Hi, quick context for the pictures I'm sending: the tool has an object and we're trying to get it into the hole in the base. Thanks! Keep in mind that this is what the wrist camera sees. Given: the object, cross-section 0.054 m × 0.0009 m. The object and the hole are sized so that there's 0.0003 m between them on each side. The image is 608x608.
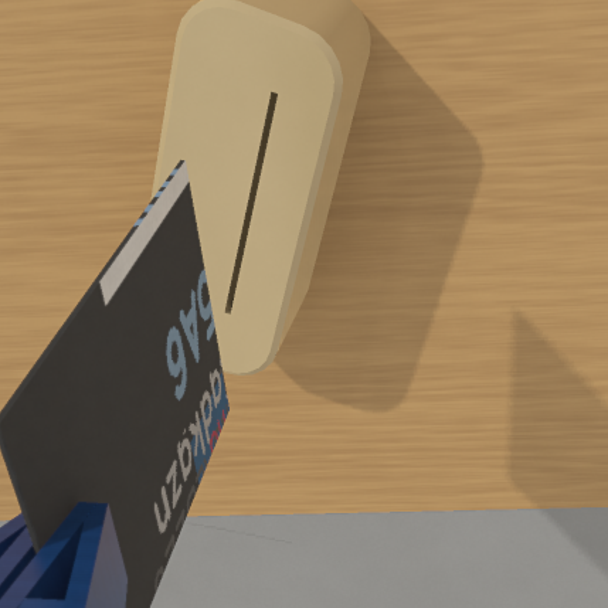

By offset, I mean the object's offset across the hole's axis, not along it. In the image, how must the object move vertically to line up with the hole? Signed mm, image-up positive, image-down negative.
+3.0 mm
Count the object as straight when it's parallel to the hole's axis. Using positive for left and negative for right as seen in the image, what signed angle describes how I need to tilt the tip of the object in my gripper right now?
-2.8°
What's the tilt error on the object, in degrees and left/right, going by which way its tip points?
2.8° left
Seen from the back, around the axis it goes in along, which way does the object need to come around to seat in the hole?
Clockwise
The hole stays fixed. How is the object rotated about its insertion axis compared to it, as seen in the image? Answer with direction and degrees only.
counterclockwise 18.6 degrees
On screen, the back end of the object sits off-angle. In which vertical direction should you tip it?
Up
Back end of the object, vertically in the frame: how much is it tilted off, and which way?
1.8°, down
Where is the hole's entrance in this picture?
(249, 210)
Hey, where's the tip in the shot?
(207, 294)
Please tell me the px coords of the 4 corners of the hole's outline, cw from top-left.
(270, 95), (277, 97), (231, 311), (225, 309)
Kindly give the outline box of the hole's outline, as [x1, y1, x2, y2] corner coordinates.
[225, 95, 277, 311]
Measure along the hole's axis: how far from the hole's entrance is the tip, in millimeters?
37.1 mm
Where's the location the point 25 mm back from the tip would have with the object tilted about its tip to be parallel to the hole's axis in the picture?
(166, 354)
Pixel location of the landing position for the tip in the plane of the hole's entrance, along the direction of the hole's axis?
(255, 222)
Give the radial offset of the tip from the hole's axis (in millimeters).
3.1
